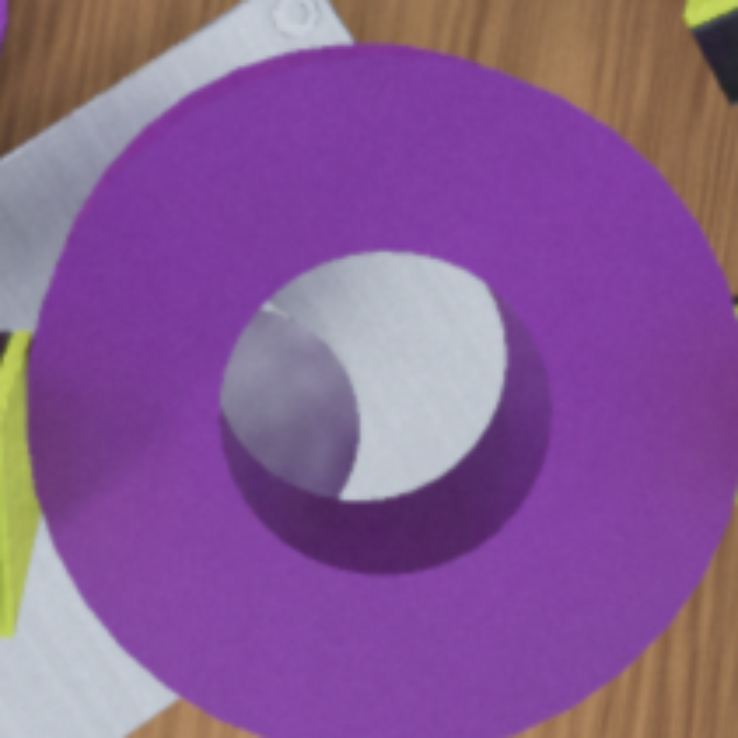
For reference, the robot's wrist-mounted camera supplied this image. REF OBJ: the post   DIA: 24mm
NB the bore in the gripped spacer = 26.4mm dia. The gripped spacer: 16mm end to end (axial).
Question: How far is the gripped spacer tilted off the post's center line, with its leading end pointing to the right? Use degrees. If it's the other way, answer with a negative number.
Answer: 6

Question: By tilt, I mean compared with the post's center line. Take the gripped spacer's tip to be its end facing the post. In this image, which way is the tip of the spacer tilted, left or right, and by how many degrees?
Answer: Right, 6 degrees

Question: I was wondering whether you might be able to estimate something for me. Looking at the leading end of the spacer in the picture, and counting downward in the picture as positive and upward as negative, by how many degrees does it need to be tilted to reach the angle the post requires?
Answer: +8°

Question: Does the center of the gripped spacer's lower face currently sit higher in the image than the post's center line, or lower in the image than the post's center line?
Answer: higher

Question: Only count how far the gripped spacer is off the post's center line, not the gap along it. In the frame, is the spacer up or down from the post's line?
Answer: It's up from the line in the frame.
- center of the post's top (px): (241,429)
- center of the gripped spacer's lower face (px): (358,358)
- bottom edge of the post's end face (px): (242,551)
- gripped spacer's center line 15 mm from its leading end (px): (384,413)
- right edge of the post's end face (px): (360,427)
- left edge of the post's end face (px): (121,431)
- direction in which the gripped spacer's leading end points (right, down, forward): [0.02, -0.09, 1.00]

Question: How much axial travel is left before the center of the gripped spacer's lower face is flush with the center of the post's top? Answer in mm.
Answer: Unclear from nearly end-on: roughly 10 to 26 mm. A look from the side would help.
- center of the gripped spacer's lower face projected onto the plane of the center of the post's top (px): (326,338)
